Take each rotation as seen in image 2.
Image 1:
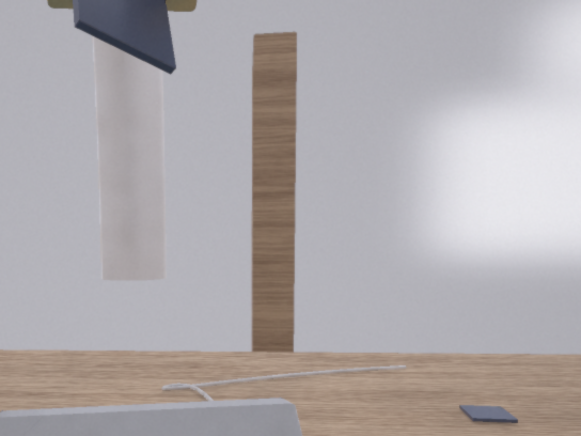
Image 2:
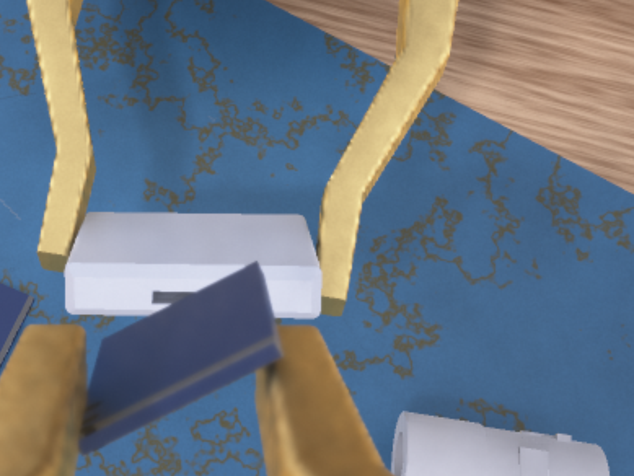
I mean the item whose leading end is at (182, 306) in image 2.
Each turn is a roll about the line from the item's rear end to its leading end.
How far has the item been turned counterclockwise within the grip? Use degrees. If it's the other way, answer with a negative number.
28
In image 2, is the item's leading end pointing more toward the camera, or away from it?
Away
